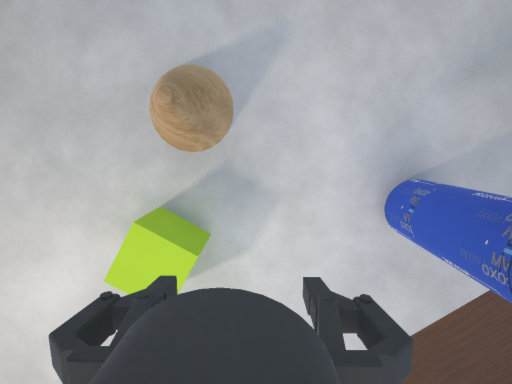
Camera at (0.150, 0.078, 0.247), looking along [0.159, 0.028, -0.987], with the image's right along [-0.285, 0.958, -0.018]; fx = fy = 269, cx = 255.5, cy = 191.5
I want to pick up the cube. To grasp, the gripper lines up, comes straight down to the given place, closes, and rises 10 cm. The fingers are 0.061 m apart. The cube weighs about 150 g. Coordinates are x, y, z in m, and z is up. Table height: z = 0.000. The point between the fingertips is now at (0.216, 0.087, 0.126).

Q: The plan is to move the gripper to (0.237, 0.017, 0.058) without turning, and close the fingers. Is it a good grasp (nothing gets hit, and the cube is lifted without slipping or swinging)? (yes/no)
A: no

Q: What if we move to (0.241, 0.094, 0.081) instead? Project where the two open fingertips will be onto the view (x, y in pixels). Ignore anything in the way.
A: (198, 288) and (290, 289)

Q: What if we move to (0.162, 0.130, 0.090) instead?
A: (287, 193) and (391, 193)
